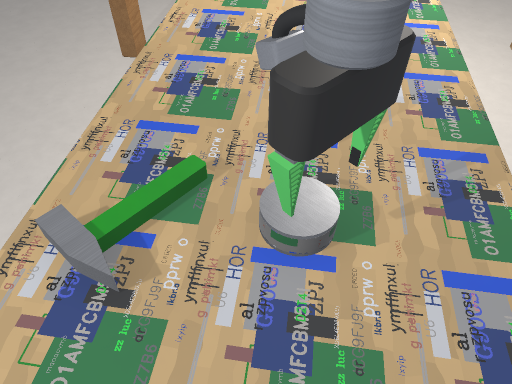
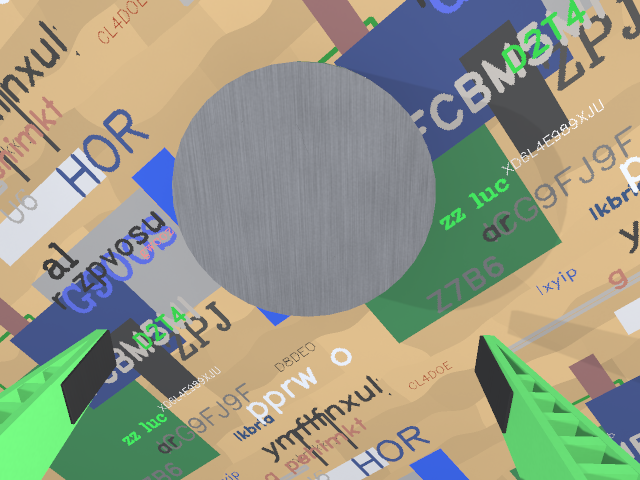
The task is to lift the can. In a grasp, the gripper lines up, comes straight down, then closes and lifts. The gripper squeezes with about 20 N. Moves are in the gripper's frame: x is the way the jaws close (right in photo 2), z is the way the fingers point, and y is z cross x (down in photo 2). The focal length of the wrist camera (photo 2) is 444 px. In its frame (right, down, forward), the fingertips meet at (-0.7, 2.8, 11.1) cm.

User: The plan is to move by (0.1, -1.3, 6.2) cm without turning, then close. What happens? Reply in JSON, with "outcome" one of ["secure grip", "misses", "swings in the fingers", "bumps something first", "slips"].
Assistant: {"outcome": "secure grip"}

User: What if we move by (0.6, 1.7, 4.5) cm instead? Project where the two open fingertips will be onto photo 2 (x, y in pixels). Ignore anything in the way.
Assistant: (197, 312) and (451, 315)

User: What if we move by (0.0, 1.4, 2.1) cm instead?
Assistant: (152, 344) and (450, 349)
